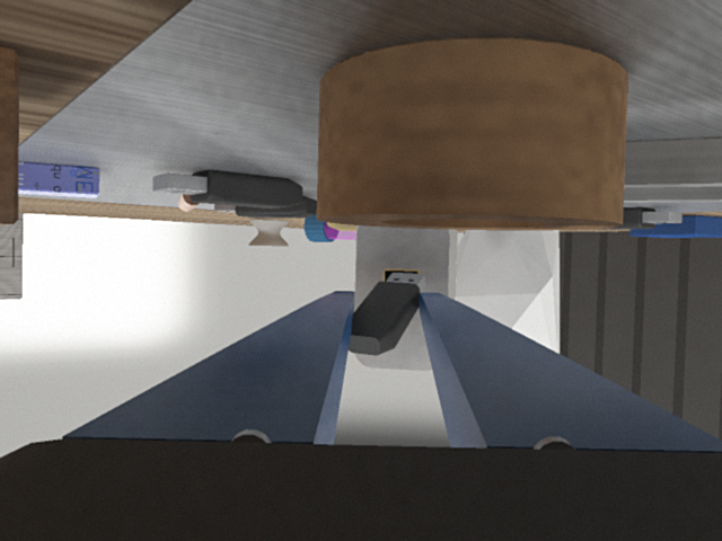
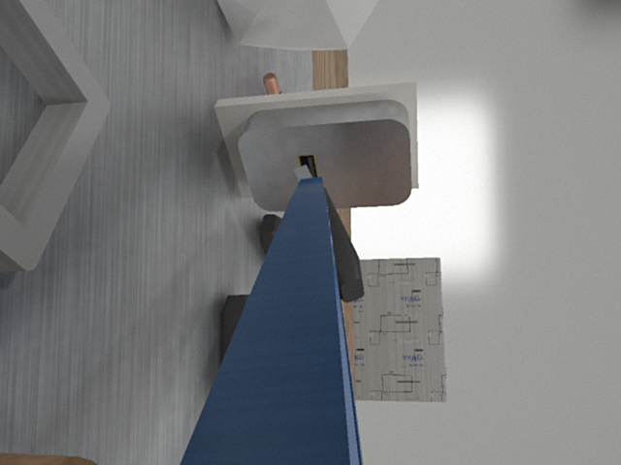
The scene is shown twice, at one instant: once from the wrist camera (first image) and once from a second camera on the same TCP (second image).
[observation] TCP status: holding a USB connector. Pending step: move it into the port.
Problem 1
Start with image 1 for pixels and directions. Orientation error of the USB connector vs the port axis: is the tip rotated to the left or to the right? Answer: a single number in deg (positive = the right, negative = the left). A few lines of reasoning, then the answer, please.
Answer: Tip at (409, 278)
30 mm back along its center line: (380, 319)
If it were straight, that would be at (400, 283)
The difference has a component of 20.8 px to the left
At about 3.24 px/mm, that's 20.8 / 3.24 = 6.4 mm
Its rear end leans asin(6.4 / 30) = 12° that way, so its tip points to the right
Answer: 12
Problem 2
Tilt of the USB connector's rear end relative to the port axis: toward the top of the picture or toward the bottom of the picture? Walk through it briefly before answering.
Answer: Tip at (409, 278)
30 mm back along its center line: (380, 319)
If it were straight, that would be at (400, 283)
The difference has a component of 37.7 px toward the bottom of the picture
At about 3.25 px/mm, that's 37.7 / 3.25 = 11.6 mm
Its rear end leans asin(11.6 / 30) = 23° that way, so its tip points toward the top of the picture
Answer: Down
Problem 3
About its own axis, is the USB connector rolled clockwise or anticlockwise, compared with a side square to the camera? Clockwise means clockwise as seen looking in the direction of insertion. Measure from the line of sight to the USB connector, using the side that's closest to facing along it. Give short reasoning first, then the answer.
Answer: Across its tip, its midline runs from (393, 277) to (425, 279)
Square to the camera, that would run from (395, 269) to (423, 288)
So it's rolled about 35° anticlockwise
Answer: Anticlockwise
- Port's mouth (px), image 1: (401, 277)
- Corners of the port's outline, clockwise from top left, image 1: (384, 270), (418, 271), (417, 284), (384, 283)
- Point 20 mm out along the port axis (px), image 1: (395, 279)
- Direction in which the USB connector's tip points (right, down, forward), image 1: [0.35, -0.41, 0.84]
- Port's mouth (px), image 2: (309, 170)
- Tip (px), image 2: (302, 179)
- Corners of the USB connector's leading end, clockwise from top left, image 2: (292, 168), (306, 164), (312, 189), (299, 194)
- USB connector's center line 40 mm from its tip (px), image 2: (346, 275)
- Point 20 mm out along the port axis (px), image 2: (301, 206)
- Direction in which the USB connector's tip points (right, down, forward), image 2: [-0.32, -0.72, 0.61]
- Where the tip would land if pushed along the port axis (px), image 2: (307, 161)
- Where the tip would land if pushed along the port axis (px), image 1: (411, 277)
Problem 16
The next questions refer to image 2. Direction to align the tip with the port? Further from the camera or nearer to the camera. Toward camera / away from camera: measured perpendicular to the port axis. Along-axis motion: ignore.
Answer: Further
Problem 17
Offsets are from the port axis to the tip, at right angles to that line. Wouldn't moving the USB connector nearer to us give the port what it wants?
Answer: No
